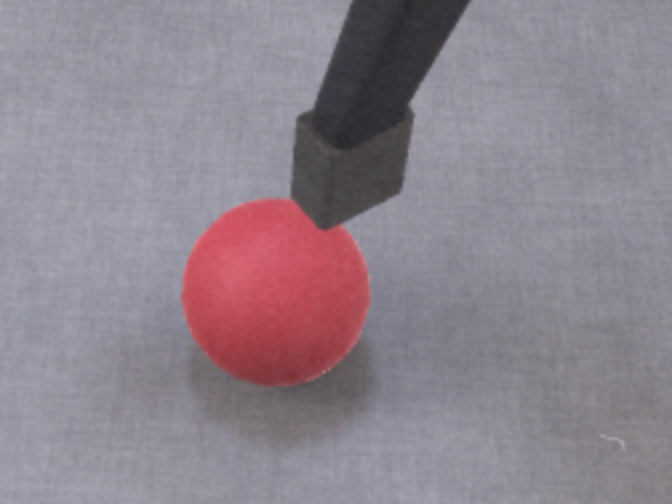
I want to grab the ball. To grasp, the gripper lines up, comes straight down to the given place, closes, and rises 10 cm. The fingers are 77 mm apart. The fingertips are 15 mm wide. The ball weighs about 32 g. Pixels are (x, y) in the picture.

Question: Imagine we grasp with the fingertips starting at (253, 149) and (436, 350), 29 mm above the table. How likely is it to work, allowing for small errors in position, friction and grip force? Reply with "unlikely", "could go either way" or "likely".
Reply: could go either way
